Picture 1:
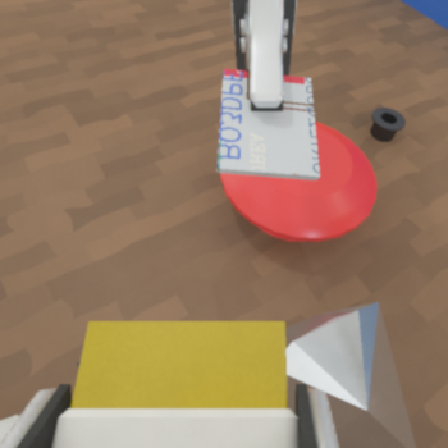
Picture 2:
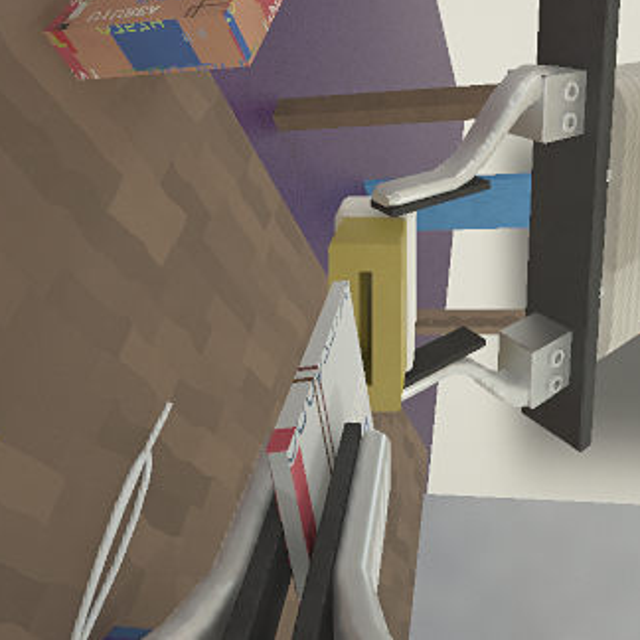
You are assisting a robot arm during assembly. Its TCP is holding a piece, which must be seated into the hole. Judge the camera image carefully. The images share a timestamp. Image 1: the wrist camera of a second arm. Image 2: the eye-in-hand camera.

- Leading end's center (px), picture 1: (268, 175)
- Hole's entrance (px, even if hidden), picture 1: (191, 329)
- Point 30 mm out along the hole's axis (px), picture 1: (202, 194)
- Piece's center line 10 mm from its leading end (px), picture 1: (268, 140)
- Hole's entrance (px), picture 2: (365, 329)
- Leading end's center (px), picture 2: (354, 358)
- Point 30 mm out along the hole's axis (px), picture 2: (338, 437)
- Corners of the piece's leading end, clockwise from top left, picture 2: (333, 281), (348, 279), (374, 432), (360, 434)
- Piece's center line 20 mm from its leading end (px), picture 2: (326, 465)
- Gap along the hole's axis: 34 mm
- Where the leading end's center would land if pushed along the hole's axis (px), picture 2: (381, 256)
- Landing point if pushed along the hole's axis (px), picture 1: (271, 325)
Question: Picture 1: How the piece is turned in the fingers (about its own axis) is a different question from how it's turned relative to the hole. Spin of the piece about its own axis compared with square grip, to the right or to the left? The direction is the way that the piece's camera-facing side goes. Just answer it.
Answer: Right
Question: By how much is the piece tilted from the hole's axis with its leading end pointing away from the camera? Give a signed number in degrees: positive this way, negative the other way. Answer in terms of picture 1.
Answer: 0.0
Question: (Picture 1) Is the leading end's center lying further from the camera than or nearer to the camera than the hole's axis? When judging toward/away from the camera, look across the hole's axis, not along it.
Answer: Nearer
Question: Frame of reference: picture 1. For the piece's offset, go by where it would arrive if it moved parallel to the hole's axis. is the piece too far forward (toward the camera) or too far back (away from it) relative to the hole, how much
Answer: too far forward, 4 mm
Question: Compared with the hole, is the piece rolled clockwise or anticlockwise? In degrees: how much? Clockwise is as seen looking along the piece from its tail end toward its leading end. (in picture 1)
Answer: 8.6° anticlockwise
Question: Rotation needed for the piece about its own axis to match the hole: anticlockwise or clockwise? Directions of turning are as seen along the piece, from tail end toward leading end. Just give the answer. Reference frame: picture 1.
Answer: Clockwise
